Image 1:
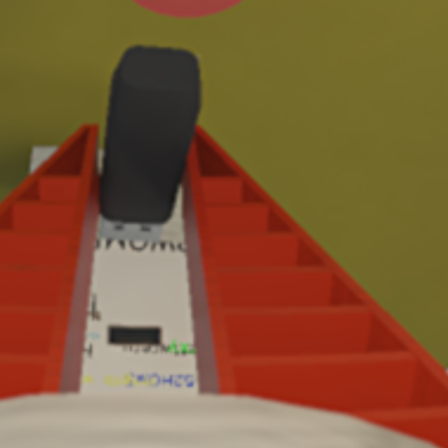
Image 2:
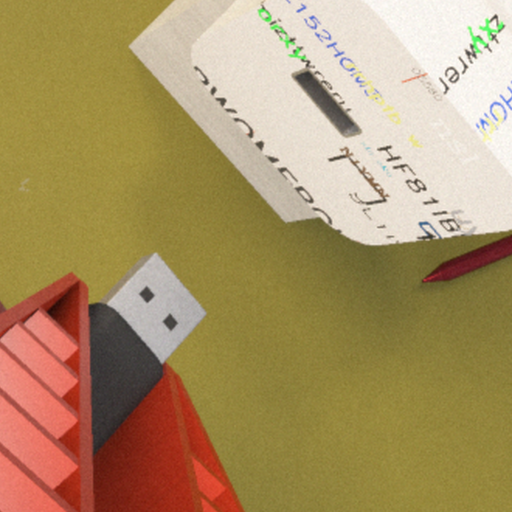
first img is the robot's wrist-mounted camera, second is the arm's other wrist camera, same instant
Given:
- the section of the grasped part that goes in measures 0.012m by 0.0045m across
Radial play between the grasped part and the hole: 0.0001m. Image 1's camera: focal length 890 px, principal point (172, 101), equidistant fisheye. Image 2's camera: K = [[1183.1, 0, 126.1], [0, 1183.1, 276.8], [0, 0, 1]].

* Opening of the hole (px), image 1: (134, 335)
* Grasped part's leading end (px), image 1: (130, 231)
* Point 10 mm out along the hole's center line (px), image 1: (136, 312)
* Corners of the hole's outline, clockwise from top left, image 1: (108, 326), (160, 328), (160, 345), (108, 343)
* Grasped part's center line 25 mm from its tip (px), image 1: (142, 167)
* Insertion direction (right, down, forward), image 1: [-0.07, 0.73, 0.68]
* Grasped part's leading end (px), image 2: (174, 284)
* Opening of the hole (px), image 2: (326, 103)
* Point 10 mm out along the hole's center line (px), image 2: (285, 147)
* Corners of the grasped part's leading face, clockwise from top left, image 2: (141, 256), (156, 251), (208, 313), (192, 317)
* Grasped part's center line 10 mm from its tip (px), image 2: (132, 330)
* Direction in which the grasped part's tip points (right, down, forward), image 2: [0.62, -0.65, 0.45]
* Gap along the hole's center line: 36.7 mm
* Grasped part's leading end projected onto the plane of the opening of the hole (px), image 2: (328, 116)
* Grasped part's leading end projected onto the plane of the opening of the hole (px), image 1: (125, 327)

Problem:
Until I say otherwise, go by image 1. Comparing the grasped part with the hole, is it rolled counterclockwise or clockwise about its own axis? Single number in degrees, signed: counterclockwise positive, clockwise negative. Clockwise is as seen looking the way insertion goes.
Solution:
0

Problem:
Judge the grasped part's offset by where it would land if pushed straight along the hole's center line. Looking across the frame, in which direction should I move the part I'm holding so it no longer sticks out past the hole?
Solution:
To the right.

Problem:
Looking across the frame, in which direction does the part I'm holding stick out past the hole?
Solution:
To the left.

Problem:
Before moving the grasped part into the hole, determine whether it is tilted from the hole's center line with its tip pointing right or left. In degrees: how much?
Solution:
4° left

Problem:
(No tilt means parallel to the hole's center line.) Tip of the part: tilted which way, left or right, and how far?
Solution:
4° to the left

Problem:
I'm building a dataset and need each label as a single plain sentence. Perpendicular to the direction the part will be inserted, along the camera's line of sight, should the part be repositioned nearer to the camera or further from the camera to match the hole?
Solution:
It should be repositioned nearer to the camera.

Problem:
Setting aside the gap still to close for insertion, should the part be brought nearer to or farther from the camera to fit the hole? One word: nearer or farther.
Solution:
nearer

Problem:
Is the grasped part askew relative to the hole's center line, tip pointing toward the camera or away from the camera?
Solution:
Away

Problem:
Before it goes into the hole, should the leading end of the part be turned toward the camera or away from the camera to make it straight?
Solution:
toward

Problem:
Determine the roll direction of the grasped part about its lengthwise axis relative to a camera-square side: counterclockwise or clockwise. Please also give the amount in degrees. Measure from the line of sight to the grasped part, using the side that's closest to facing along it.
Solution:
8° counterclockwise
